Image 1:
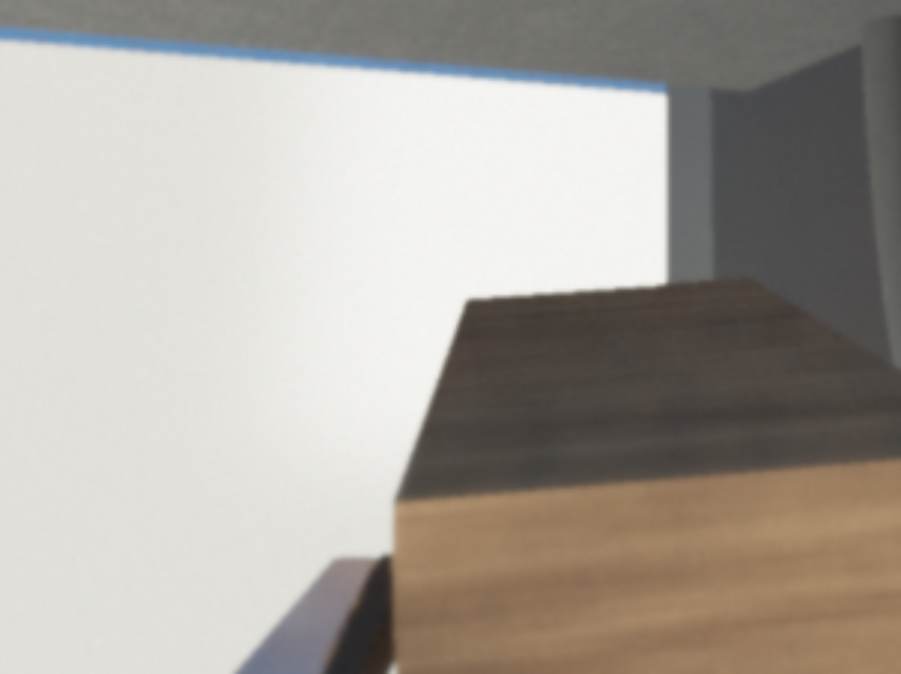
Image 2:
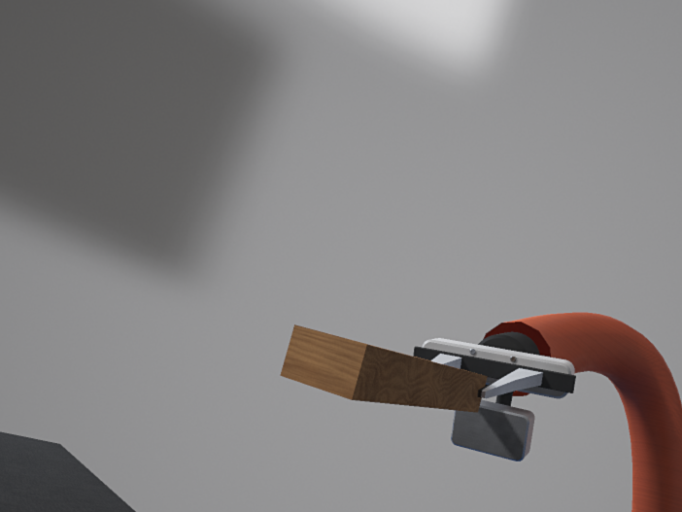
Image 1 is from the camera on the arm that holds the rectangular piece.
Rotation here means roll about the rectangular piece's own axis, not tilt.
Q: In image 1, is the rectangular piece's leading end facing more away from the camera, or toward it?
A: away

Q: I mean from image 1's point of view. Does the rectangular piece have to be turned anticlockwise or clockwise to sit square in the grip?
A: clockwise

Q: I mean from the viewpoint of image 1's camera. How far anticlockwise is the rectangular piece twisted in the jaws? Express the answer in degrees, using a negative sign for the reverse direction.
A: +4

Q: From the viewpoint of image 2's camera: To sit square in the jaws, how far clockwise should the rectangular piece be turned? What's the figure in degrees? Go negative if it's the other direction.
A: -4
